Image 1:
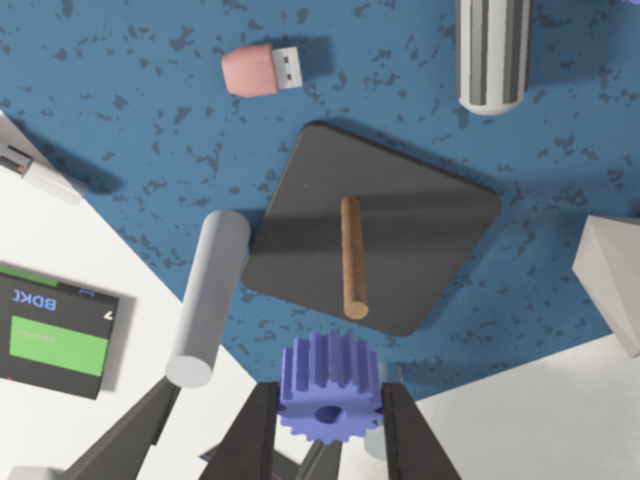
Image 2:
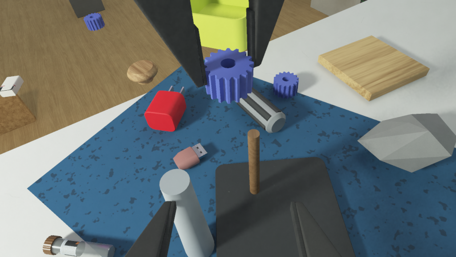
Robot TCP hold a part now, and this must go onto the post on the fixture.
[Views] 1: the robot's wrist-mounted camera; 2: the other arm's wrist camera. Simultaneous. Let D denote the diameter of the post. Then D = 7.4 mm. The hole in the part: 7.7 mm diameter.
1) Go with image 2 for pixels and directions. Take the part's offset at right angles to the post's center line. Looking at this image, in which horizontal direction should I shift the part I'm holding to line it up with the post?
To the right.
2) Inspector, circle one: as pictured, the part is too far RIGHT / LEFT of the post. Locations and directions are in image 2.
Left
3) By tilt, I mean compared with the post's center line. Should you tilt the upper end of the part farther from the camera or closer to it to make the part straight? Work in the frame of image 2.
farther
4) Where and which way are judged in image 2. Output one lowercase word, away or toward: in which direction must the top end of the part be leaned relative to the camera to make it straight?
away
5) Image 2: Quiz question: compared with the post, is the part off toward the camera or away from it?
Away from it
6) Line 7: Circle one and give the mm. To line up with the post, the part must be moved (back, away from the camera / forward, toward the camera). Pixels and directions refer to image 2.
Forward, toward the camera, 6.2 mm
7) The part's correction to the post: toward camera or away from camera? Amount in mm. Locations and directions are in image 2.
Toward camera, 6.2 mm.
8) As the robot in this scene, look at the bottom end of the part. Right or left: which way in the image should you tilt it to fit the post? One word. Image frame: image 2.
right
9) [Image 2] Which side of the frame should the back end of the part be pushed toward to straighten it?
Left
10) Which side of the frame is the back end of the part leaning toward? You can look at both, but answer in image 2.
Right
